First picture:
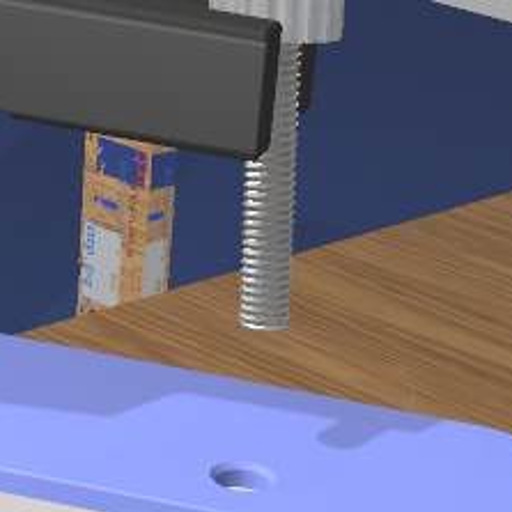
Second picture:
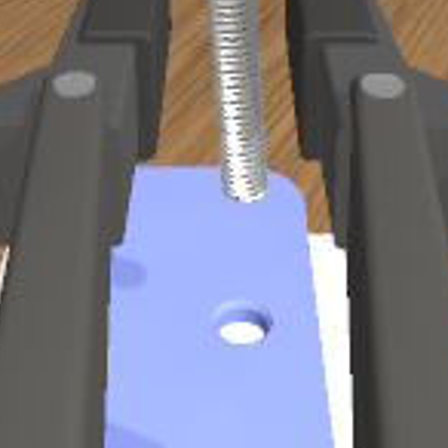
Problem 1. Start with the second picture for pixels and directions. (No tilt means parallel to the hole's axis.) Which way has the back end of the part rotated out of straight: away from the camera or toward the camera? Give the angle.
Toward the camera, 5°

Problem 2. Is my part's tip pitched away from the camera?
Yes.

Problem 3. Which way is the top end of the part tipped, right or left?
It's tipped left.

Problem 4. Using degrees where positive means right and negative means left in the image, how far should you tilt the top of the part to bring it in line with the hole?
3°

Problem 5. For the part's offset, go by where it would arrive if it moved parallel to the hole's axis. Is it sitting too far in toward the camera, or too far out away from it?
Too far out away from it

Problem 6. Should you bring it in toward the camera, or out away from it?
In toward the camera

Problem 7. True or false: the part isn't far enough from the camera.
False
